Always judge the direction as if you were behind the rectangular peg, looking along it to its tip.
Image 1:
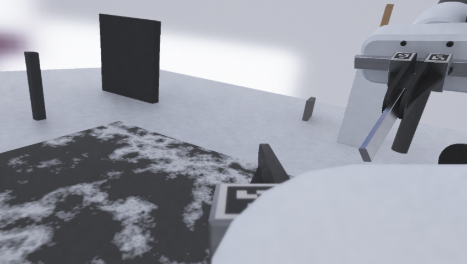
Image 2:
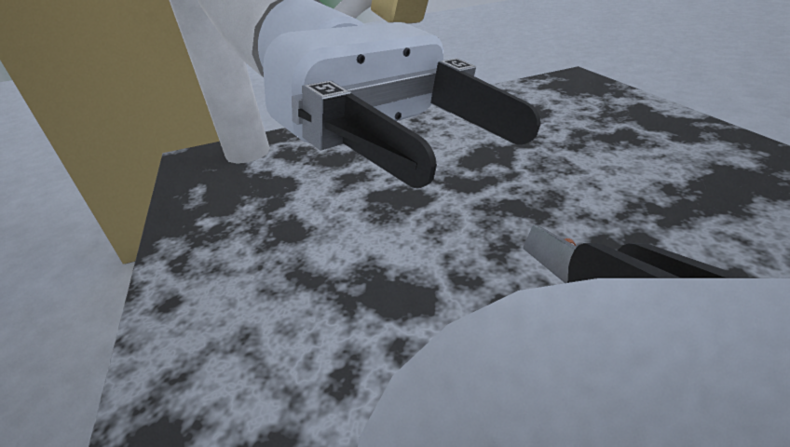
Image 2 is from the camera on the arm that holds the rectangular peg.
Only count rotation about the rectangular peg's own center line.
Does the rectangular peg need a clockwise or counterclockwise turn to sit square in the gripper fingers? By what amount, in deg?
21 deg counterclockwise
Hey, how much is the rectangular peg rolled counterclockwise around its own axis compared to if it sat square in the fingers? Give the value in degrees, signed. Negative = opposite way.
-21
